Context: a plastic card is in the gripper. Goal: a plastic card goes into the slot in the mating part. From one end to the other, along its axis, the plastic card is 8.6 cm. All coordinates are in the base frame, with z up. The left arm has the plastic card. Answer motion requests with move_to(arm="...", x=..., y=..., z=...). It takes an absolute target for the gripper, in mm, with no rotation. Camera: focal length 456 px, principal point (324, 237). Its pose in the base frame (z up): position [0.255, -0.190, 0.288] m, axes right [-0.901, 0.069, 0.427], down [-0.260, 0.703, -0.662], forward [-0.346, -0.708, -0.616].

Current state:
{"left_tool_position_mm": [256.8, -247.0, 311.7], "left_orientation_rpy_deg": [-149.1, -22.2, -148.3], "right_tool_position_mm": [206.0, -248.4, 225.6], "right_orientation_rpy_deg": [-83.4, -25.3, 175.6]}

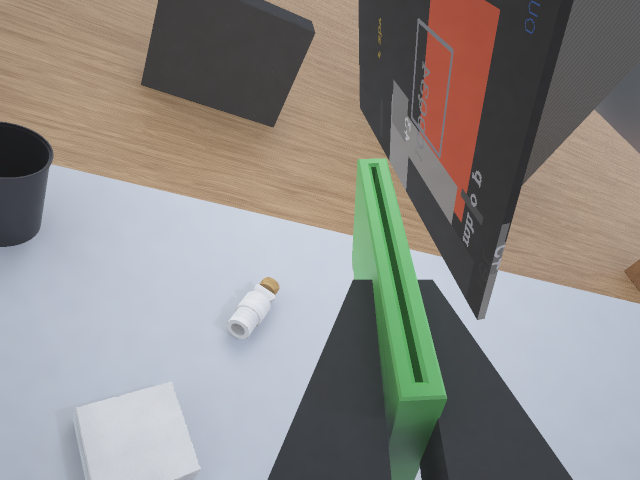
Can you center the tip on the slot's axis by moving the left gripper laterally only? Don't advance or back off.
move_to(arm="left", x=256.5, y=-250.6, z=311.9)
